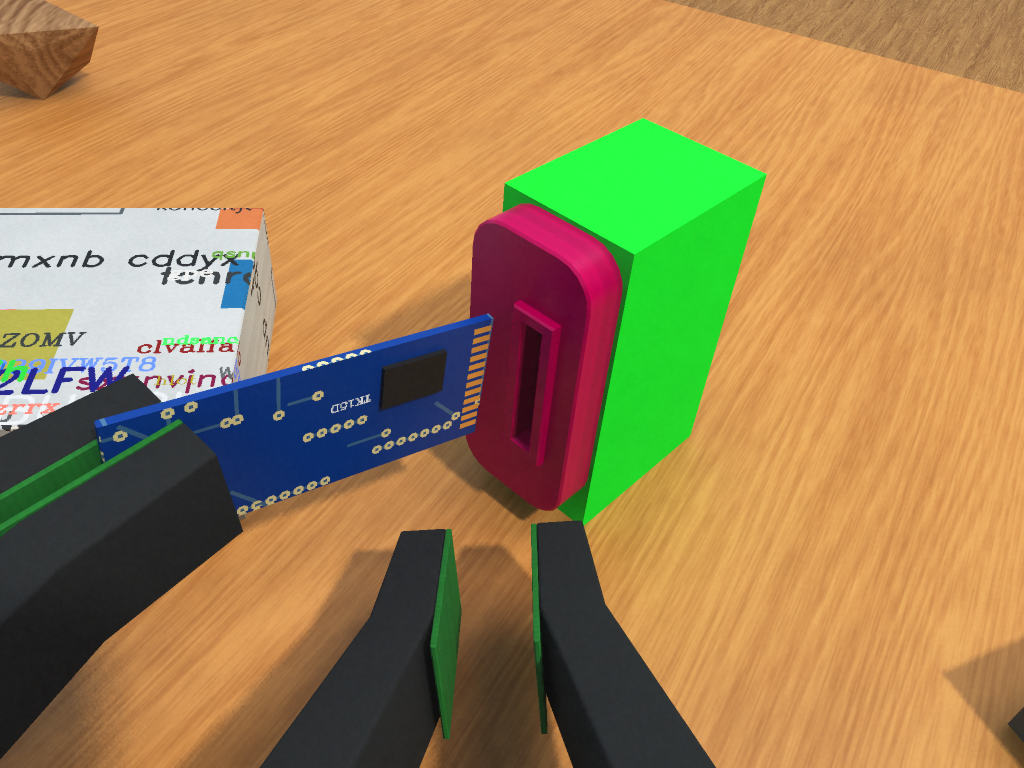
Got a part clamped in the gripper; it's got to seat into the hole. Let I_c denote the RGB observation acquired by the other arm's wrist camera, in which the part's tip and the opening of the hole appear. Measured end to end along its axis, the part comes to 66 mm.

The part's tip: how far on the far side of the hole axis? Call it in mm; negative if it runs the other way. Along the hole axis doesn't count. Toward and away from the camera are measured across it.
1
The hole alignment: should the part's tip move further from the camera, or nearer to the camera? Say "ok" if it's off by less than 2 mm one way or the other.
ok
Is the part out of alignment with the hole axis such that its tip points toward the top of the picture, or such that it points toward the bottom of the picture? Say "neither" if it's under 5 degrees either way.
Down
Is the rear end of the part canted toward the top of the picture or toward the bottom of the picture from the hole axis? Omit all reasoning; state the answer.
Up
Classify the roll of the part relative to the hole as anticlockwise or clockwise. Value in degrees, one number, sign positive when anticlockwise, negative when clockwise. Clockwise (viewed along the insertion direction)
0
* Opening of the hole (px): [525, 390]
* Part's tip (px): [482, 375]
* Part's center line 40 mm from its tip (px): [278, 439]
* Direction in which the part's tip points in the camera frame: [0.80, -0.27, 0.53]
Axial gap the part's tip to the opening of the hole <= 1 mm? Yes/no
No
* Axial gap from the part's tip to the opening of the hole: 6 mm
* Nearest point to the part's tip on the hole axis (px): [504, 404]
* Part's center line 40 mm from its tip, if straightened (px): [304, 487]
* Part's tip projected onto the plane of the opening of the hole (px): [503, 361]
